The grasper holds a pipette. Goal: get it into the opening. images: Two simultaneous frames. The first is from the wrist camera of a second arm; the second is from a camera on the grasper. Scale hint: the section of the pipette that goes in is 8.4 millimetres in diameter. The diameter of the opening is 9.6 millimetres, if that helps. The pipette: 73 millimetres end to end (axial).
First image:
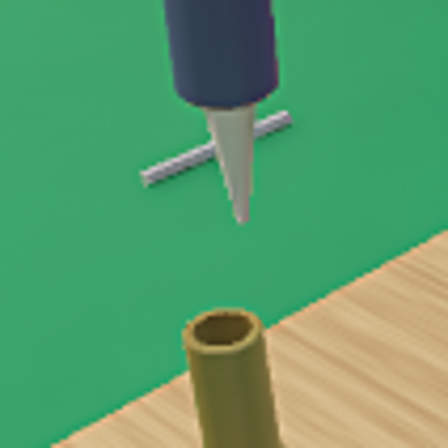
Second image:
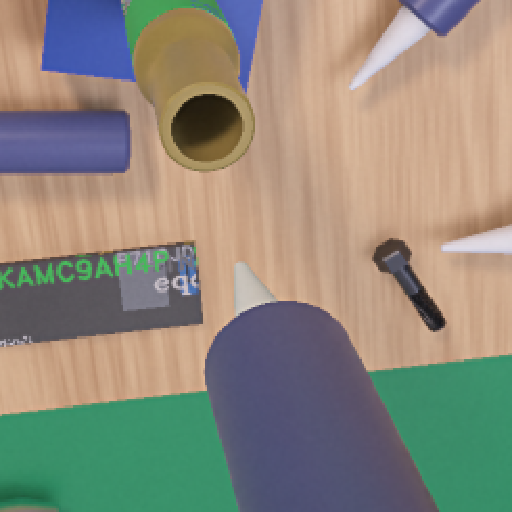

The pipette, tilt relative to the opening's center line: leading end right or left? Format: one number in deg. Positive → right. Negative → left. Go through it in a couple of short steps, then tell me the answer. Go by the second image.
Leading end at (240, 268)
30 mm back along its center line: (296, 411)
If it were straight, that would be at (284, 411)
The difference has a component of 11.4 px right
At about 10.79 px/mm, that's 11.4 / 10.79 = 1.1 mm
Its back end leans asin(1.1 / 30) = 2° that way, so its leading end points left
Final answer: -2
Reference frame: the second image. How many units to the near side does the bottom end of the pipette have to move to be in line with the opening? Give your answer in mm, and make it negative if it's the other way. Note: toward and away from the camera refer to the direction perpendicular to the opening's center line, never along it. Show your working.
The second image: leading end at (240, 268), opening at (207, 128)
The first image: leading end at (243, 220), opening at (222, 329)
Let g be the gap along the axis, d the offset away from the second image's camera, and s the offset to the right in the second image
s ≈ -1.2 mm
In the second image it looks 16.9 mm out along the axis: 0.35 g + 0.94 d + 0.01 s = 16.9
In the first image it looks 15.4 mm out along the axis: 0.84 g - 0.39 d + 0.38 s = 15.4
Solving: g = 23.2 mm, d = 9.3 mm
Final answer: 9.3
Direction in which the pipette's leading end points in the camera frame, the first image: [0.00, 0.79, 0.61]
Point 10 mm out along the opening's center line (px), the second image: (215, 154)
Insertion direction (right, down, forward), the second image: [0.00, -0.41, 0.91]
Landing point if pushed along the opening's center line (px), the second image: (217, 192)
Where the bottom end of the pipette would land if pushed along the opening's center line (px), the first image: (262, 350)
